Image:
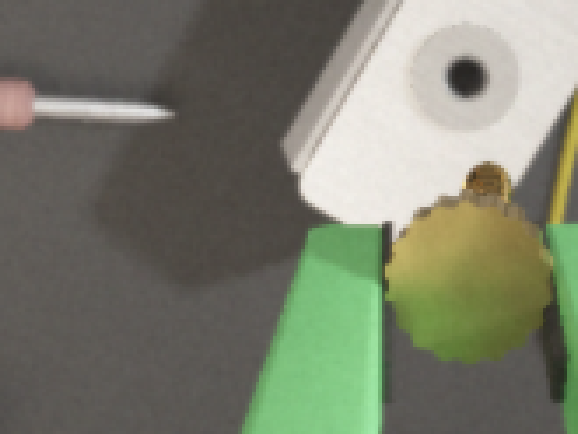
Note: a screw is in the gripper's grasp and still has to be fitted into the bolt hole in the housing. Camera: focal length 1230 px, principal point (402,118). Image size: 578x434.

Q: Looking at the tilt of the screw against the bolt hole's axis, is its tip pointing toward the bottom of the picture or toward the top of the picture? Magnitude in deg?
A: 0°
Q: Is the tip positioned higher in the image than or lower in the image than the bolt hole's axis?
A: lower
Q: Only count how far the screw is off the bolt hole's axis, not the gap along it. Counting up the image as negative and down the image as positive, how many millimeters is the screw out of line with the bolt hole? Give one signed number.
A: +3.1 mm
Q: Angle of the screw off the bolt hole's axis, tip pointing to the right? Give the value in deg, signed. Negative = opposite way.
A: 6
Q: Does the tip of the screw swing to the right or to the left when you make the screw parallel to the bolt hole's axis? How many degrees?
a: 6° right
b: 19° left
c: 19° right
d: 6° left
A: d
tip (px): (488,184)
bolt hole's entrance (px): (466,78)
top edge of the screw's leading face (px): (488,161)
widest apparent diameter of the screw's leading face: 48 px
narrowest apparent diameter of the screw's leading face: 47 px
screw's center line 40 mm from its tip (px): (469,276)
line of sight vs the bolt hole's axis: 7°
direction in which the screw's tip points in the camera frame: [0.11, -0.15, 0.98]
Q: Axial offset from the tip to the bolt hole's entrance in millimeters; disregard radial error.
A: Can't tell exactly when looking along the axis: probably 70 to 94 mm. A side view would settle it.
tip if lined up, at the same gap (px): (502,158)
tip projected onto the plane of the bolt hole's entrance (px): (457,94)
